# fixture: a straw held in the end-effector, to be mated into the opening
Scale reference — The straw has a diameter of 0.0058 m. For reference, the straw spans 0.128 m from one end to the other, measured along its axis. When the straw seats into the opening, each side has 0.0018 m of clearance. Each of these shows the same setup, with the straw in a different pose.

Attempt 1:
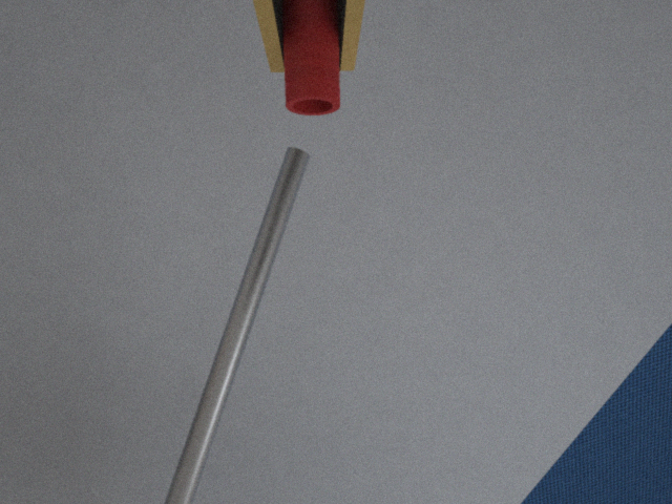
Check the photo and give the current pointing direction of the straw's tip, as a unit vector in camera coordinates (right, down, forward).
[0.31, -0.95, 0.08]
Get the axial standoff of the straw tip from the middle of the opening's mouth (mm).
10.5 mm

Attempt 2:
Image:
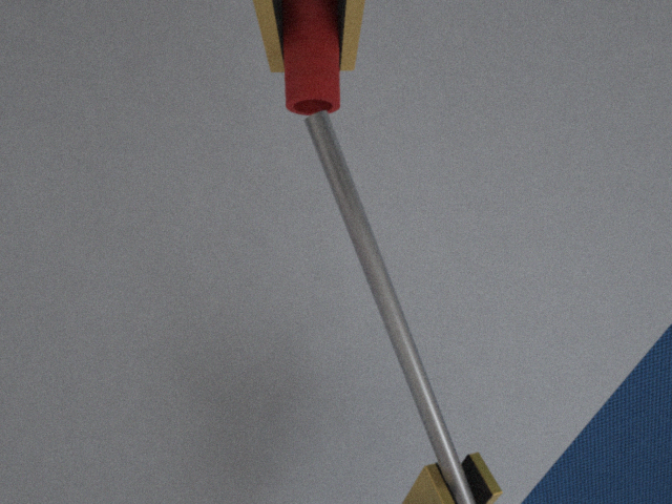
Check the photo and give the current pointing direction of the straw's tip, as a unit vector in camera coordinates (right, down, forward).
[-0.37, -0.91, -0.18]
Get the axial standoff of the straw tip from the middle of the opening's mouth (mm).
2.7 mm

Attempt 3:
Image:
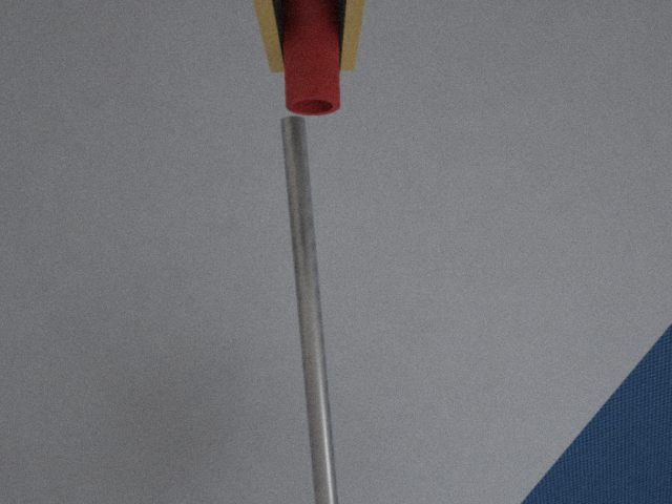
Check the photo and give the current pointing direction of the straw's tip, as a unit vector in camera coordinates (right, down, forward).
[-0.08, -0.99, -0.06]
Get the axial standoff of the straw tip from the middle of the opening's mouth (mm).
3.3 mm

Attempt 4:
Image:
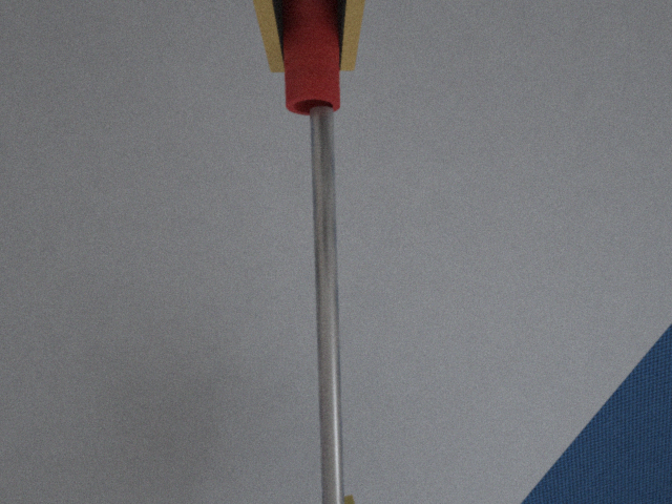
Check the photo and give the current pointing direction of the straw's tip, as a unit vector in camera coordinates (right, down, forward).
[-0.03, -1.00, -0.06]
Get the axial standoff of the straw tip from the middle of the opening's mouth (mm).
0.2 mm

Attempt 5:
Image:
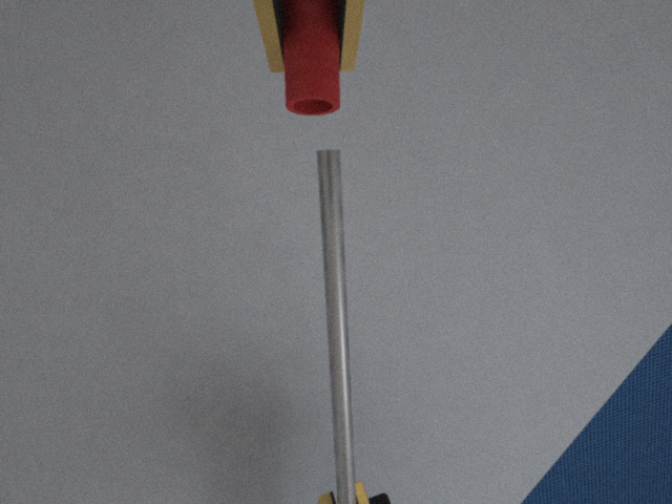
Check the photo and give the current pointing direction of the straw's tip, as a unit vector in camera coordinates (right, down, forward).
[-0.05, -0.97, -0.22]
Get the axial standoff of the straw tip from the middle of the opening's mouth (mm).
9.9 mm

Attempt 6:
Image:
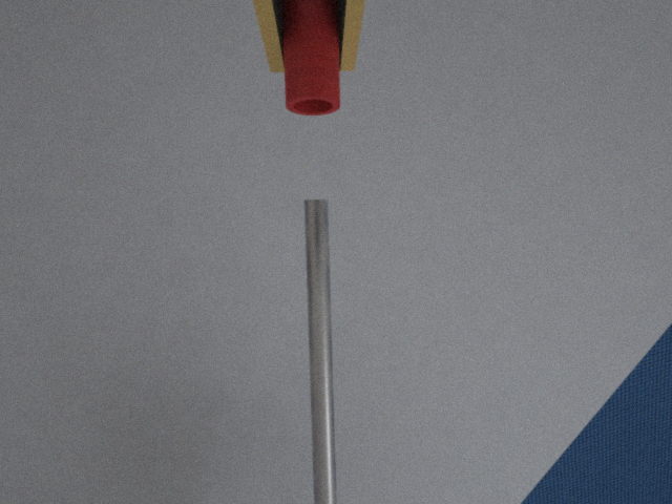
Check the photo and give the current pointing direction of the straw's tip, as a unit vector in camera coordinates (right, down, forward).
[-0.03, -1.00, -0.06]
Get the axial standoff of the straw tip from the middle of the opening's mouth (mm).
21.9 mm

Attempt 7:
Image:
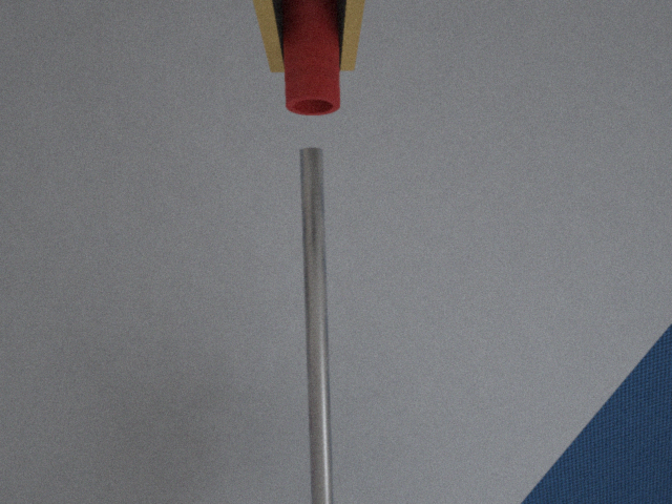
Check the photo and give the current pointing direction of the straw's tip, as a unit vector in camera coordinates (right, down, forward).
[-0.03, -1.00, -0.06]
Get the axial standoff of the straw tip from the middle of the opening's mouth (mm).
9.4 mm

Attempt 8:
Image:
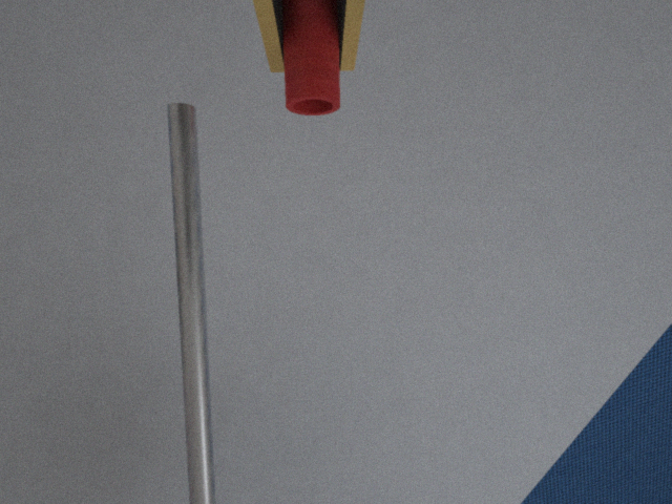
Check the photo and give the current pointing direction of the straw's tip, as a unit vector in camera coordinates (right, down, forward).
[-0.03, -1.00, -0.06]
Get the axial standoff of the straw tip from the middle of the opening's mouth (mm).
1.9 mm
